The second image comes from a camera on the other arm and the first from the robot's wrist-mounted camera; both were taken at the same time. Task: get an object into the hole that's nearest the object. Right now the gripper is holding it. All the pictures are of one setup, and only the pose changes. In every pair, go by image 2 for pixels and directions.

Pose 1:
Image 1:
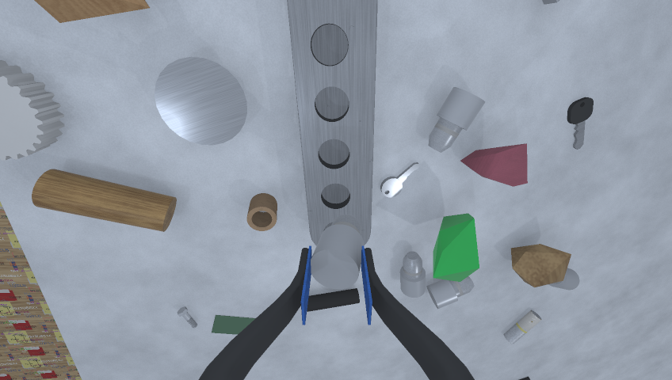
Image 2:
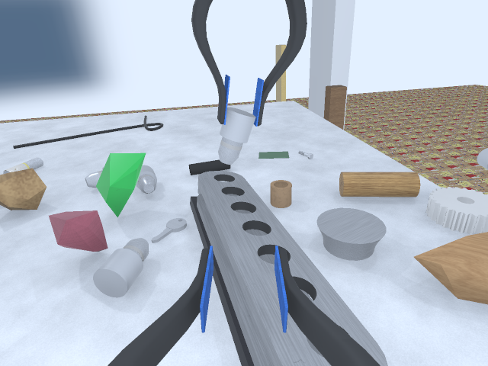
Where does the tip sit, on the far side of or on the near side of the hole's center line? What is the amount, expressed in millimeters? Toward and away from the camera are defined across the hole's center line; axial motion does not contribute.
Far side, 1 mm
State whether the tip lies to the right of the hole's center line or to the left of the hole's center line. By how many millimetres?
Left, 9 mm
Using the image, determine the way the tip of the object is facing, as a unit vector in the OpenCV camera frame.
[-0.31, 0.89, 0.34]
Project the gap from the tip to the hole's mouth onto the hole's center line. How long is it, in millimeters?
26 mm

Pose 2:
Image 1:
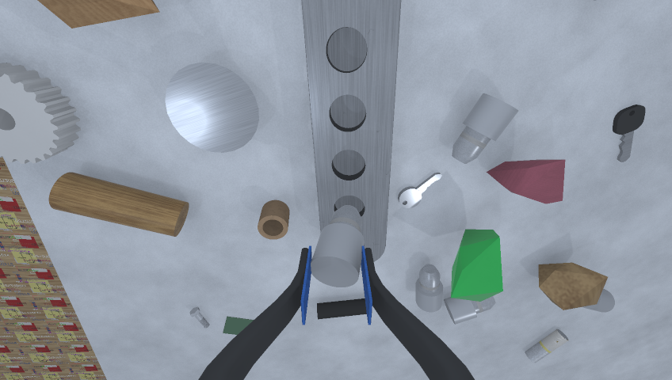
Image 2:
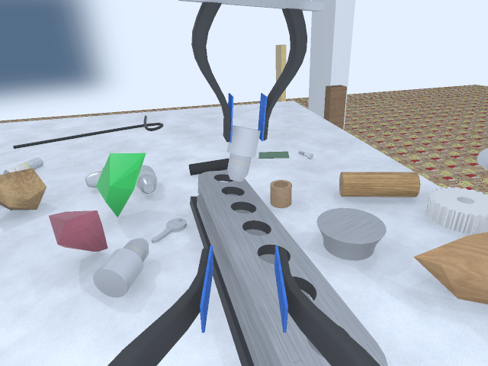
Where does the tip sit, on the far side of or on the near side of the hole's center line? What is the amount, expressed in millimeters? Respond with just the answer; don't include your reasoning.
Near side, 7 mm
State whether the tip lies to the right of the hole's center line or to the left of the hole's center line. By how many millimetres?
Right, 2 mm
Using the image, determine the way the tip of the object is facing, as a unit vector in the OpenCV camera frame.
[-0.19, 0.96, 0.19]
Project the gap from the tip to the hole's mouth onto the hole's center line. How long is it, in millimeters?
14 mm

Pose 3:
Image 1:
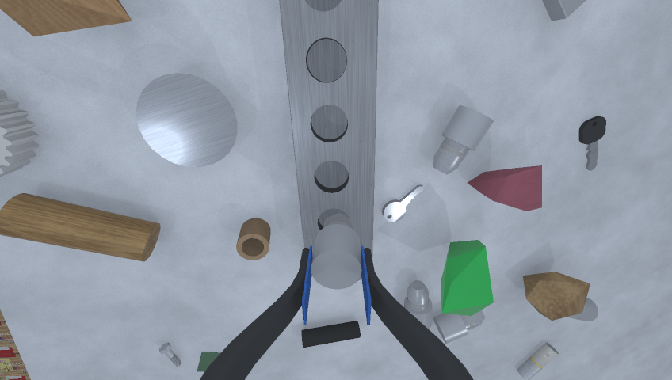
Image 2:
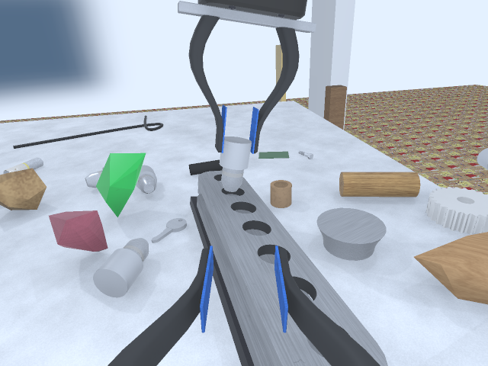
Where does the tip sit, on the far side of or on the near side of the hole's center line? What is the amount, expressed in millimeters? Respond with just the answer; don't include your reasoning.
Near side, 4 mm
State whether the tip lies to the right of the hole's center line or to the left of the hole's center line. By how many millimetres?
Left, 2 mm
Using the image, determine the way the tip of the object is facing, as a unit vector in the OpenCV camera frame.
[-0.14, 0.93, 0.34]
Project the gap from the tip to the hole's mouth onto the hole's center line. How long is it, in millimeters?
3 mm
